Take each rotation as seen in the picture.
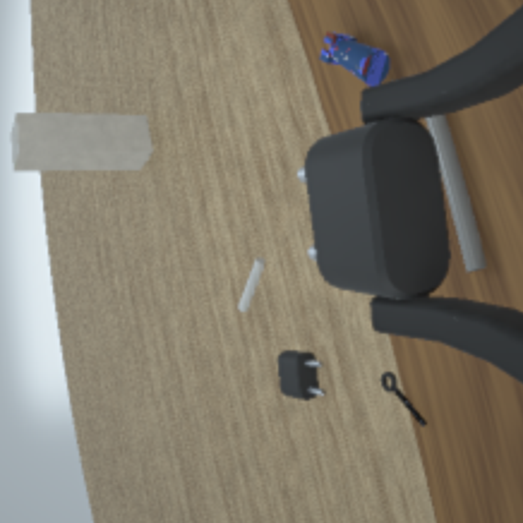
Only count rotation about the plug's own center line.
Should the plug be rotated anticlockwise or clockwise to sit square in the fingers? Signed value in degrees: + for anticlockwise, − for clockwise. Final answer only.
-5

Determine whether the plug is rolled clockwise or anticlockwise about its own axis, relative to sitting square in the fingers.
Anticlockwise

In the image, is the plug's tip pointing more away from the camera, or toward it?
Away
